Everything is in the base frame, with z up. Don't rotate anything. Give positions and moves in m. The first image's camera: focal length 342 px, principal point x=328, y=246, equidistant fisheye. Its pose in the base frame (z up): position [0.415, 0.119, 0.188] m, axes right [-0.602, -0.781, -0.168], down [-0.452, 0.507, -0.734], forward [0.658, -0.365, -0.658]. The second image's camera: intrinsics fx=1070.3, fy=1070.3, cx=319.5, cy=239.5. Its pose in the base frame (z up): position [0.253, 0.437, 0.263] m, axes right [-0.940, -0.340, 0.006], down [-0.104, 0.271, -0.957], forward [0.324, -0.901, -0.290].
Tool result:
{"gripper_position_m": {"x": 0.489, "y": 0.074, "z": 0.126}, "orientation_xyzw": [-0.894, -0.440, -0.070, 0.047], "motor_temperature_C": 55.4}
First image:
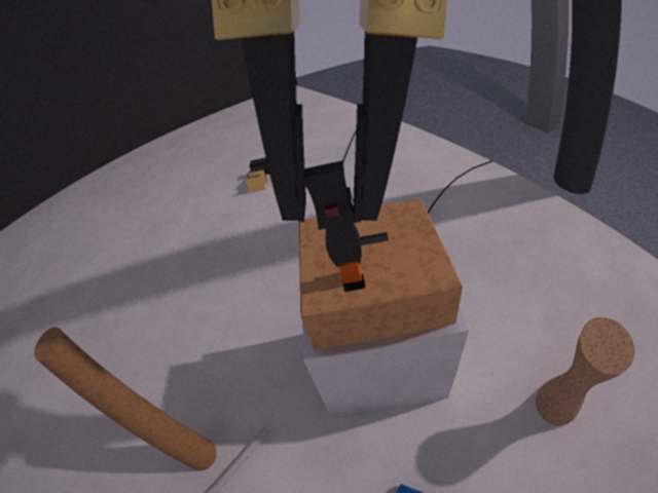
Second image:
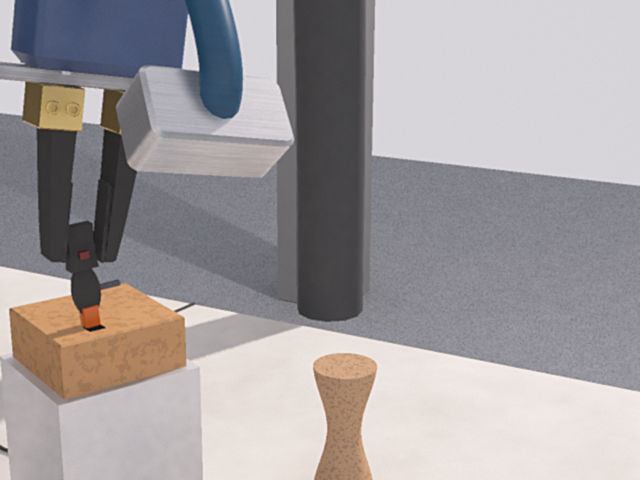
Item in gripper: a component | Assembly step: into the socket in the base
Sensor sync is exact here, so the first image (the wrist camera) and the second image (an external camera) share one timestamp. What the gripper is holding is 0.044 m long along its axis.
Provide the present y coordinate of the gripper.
0.074 m

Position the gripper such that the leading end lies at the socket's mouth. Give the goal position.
{"x": 0.487, "y": 0.075, "z": 0.125}
